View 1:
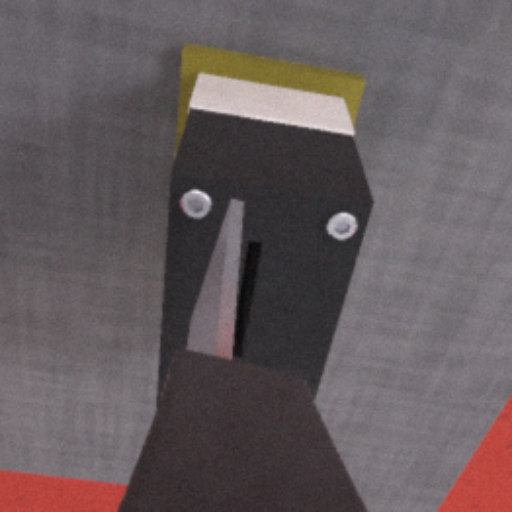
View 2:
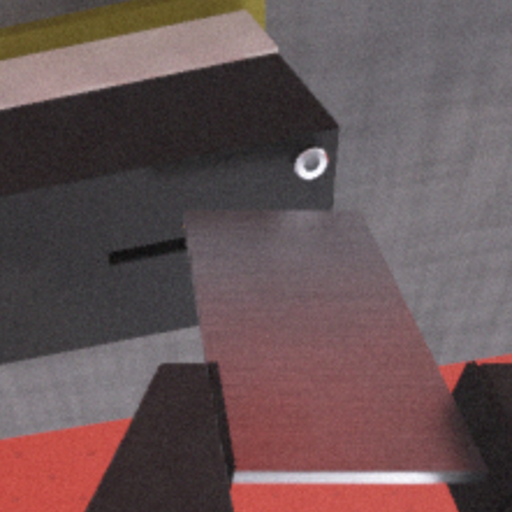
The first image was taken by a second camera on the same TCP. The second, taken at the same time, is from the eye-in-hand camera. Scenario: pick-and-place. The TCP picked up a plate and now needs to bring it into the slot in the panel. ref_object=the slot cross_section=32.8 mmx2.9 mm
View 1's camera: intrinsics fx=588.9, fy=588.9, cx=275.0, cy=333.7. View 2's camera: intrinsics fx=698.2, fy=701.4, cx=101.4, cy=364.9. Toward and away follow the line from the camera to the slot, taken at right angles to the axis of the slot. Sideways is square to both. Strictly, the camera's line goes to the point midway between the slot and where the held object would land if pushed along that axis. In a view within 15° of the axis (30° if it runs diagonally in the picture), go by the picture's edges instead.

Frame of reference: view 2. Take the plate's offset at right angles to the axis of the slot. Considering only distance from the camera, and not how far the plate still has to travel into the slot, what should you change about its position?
Move it farther from the camera
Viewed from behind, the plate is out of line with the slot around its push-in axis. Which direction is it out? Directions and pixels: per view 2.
Clockwise
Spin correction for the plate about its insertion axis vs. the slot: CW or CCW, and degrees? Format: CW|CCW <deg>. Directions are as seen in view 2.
CCW 9
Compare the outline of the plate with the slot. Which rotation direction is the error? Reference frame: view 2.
Clockwise
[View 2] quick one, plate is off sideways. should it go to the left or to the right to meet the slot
to the left
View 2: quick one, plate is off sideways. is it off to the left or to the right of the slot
to the right
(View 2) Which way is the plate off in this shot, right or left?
It's off to the right.
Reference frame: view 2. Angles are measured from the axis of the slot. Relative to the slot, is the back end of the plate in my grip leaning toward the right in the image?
No
